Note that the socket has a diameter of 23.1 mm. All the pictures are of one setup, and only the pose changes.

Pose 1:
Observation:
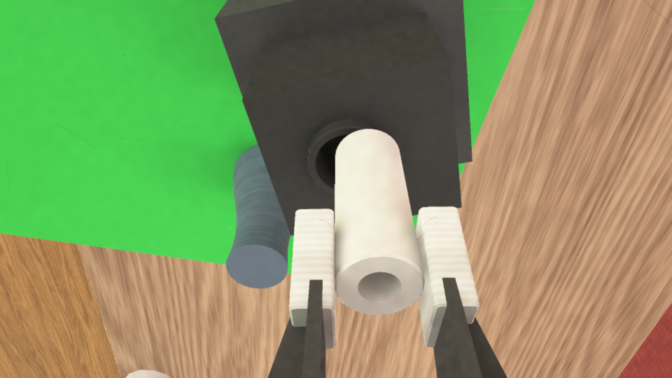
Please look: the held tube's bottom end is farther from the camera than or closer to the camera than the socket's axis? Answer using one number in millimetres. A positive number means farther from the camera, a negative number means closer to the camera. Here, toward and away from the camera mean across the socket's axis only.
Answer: -4
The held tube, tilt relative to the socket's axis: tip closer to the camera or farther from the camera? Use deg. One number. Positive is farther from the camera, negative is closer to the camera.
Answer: 0
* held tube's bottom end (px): (367,157)
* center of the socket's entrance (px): (349,164)
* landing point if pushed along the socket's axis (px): (367,152)
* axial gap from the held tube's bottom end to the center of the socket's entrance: 3 mm

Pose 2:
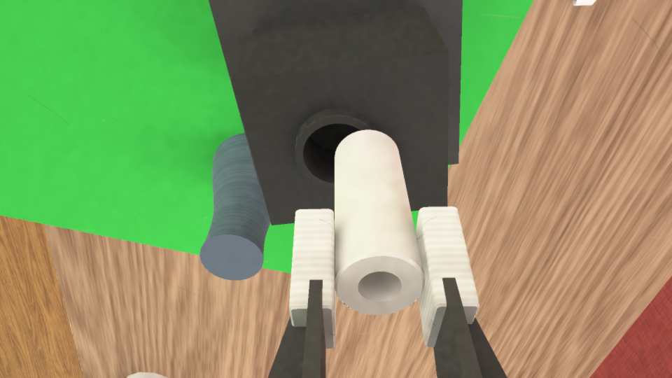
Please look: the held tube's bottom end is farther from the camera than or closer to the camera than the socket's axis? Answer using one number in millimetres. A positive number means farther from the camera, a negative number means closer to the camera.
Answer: 1
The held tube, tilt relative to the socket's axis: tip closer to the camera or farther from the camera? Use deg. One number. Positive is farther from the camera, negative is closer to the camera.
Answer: 0
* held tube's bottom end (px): (366,158)
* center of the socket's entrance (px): (338,154)
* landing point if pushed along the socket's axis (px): (366,156)
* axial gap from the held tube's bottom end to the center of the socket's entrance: 1 mm

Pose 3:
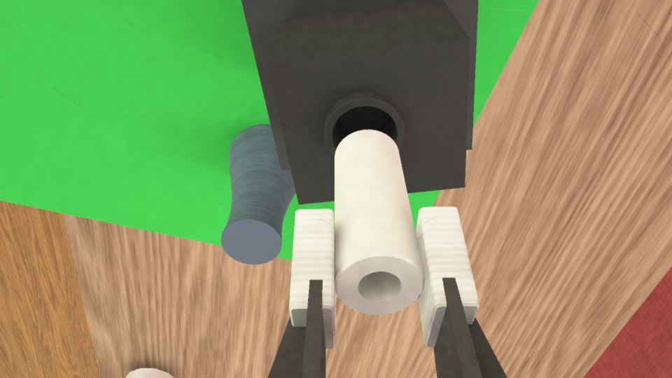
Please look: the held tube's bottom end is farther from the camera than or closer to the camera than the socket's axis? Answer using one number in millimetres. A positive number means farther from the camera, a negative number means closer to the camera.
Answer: 0
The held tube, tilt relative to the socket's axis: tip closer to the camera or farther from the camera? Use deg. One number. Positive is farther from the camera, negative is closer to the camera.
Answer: 0
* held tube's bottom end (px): (366,158)
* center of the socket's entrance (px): (364,135)
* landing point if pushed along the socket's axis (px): (364,135)
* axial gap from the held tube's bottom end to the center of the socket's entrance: 15 mm
